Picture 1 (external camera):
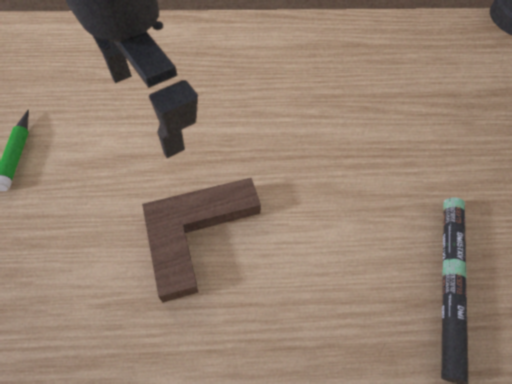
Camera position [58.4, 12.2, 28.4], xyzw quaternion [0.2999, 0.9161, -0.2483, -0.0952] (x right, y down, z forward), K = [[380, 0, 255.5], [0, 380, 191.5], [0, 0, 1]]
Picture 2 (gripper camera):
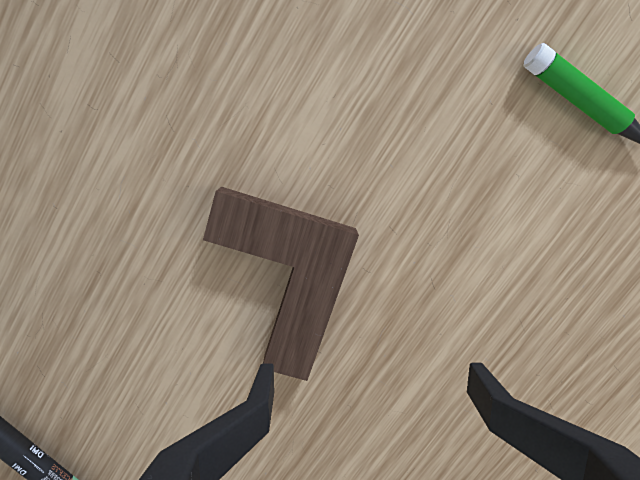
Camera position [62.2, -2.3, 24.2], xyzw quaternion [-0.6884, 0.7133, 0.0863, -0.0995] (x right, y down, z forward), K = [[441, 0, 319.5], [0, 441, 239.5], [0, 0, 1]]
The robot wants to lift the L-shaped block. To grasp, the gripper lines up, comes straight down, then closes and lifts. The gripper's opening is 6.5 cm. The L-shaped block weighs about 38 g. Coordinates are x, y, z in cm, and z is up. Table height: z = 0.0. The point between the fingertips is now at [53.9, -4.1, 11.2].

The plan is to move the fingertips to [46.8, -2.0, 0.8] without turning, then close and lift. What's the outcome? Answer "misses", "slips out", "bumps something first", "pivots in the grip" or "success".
misses
